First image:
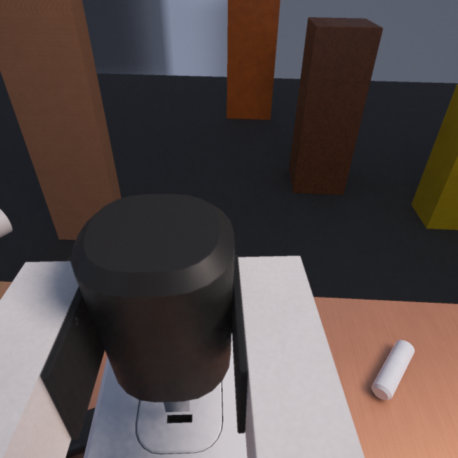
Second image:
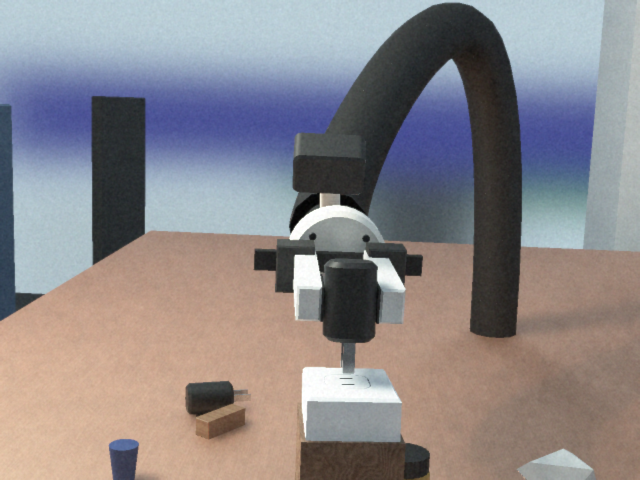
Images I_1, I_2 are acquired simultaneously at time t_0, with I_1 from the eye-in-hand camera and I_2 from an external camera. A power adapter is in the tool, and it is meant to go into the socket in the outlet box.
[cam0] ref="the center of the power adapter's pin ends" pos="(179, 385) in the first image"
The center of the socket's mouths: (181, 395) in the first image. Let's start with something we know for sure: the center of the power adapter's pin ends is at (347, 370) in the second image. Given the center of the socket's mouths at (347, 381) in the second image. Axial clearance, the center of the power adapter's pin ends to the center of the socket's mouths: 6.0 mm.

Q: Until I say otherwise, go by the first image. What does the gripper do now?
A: It's lined up and straight, so push it straight in.
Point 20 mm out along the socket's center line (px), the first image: (175, 360)
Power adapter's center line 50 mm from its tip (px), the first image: (159, 262)
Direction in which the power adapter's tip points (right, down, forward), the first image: [-0.01, 0.75, 0.66]
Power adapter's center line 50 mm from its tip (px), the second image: (350, 277)
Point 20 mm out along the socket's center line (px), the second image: (348, 344)
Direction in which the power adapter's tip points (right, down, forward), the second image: [-0.03, 1.00, 0.08]
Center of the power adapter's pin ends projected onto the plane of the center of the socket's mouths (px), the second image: (347, 381)
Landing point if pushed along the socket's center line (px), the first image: (181, 395)
